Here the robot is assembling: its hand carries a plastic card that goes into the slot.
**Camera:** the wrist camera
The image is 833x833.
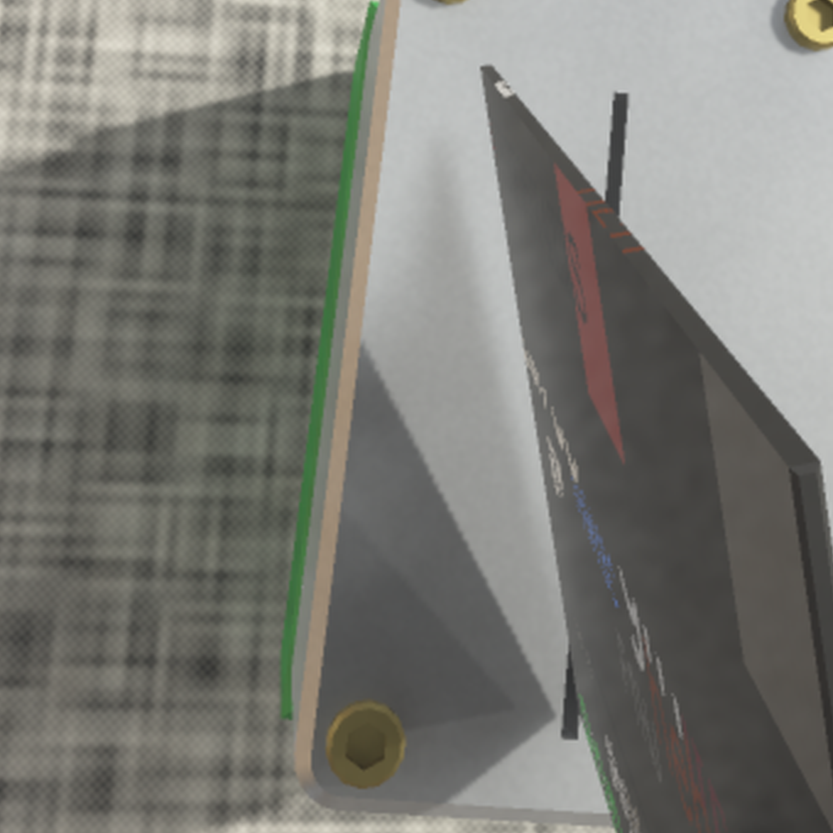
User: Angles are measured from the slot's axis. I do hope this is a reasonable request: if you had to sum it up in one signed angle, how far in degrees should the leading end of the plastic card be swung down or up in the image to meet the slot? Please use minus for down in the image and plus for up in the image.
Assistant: -18°
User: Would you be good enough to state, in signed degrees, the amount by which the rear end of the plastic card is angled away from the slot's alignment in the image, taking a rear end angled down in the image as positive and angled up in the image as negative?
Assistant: +18°
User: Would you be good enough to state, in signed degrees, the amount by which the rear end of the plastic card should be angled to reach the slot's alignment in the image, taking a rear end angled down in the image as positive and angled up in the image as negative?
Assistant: -18°
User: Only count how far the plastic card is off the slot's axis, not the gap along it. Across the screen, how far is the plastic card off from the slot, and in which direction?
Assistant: 7.0 mm to the left
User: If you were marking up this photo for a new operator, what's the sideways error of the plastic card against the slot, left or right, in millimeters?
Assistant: Left, 7.0 mm
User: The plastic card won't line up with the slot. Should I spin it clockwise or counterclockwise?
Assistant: Spin it 17° clockwise.
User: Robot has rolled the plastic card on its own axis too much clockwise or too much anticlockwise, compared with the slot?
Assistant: anticlockwise
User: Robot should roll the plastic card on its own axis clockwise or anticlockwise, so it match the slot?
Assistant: clockwise
